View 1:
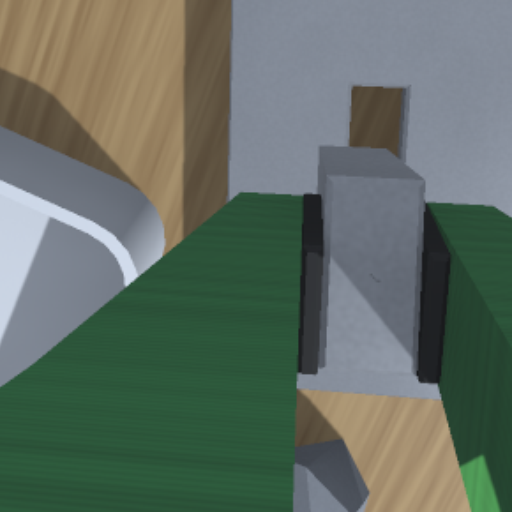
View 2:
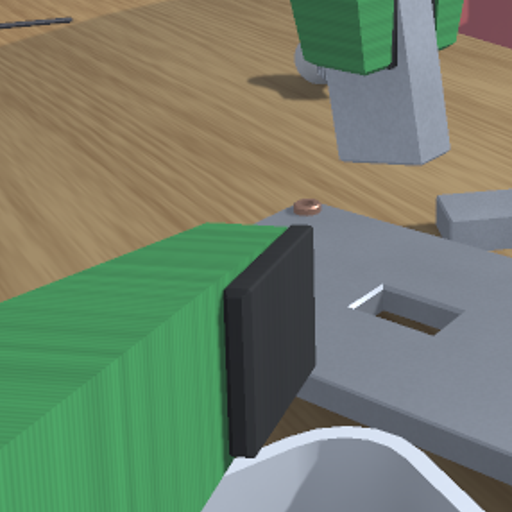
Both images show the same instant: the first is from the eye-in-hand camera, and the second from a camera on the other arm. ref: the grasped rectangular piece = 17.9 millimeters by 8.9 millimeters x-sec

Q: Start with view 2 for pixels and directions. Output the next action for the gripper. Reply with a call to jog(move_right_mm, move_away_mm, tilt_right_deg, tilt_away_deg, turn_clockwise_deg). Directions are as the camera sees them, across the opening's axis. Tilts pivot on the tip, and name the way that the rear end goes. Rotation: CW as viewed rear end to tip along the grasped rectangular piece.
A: jog(2.1, 6.5, 8, -6, 0)
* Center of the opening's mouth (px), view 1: [376, 137]
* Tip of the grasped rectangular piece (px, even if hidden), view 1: [349, 212]
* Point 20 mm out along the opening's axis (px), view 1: [388, 170]
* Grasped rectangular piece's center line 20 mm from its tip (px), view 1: [362, 248]
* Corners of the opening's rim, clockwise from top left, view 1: [352, 86], [406, 88], [399, 188], [346, 185]
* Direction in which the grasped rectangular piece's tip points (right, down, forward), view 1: [0.08, -0.01, 1.00]
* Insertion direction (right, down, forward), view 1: [0.09, -0.18, 0.98]
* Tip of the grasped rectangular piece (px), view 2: [395, 157]
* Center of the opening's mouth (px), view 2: [406, 308]
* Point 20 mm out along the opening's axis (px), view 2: [407, 213]
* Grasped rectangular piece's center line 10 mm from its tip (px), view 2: [387, 102]
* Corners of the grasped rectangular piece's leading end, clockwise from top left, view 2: [344, 162], [371, 150], [446, 153], [421, 165]
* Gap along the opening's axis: 34 mm
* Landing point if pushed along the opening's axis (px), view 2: [395, 326]
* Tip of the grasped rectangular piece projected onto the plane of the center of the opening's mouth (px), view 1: [339, 147]
